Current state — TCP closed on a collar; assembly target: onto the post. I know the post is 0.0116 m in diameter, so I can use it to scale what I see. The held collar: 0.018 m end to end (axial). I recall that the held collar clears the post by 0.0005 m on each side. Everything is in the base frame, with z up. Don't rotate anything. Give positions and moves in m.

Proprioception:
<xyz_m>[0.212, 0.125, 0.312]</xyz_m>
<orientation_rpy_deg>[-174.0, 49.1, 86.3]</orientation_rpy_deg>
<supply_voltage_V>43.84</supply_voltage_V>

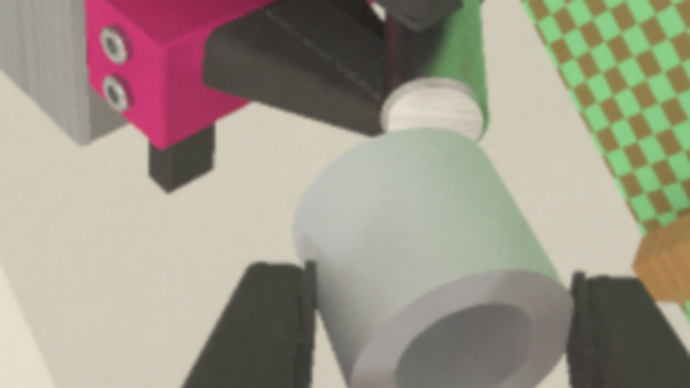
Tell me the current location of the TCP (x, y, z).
[0.212, 0.125, 0.312]

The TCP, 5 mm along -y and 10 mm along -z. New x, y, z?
[0.212, 0.120, 0.302]
